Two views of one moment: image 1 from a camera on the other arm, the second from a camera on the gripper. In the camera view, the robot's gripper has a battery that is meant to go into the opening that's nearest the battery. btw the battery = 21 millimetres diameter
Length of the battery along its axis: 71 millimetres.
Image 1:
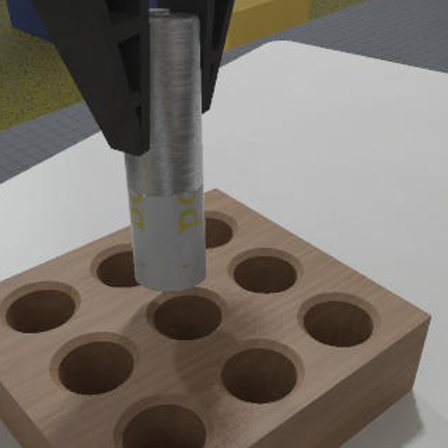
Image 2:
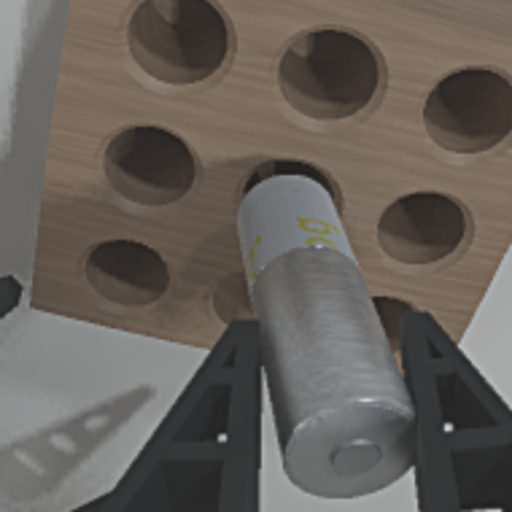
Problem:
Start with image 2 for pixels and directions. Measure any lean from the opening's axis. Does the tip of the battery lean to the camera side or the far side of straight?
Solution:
It leans to the far side, by 5.7°.
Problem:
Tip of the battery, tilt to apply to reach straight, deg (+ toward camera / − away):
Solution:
5.7°
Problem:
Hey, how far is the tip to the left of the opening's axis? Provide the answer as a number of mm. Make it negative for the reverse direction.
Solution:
0.4
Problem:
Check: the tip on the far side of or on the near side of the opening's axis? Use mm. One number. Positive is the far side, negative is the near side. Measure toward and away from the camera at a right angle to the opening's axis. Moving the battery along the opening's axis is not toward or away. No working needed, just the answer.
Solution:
-5.0
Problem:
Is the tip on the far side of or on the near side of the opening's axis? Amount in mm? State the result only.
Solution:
5.0 mm to the near side
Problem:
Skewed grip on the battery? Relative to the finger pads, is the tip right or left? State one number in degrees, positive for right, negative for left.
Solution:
-9.1
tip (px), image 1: [171, 275]
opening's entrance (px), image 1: [187, 312]
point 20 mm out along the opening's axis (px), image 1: [183, 259]
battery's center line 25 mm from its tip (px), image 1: [166, 195]
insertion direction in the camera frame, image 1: [0.00, 0.75, 0.66]
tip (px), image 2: [285, 217]
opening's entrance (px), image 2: [288, 204]
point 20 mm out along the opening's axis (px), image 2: [287, 259]
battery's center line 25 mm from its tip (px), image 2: [304, 283]
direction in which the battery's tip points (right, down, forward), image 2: [-0.16, -0.38, 0.91]
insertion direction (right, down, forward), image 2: [-0.01, -0.47, 0.88]
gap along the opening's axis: 12.0 mm
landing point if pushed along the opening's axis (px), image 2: [286, 186]
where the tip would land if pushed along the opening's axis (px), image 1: [173, 306]
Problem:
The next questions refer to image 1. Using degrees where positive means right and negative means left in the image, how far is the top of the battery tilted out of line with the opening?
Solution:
1.6°
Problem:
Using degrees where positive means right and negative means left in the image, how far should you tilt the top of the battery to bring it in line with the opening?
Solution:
-1.6°
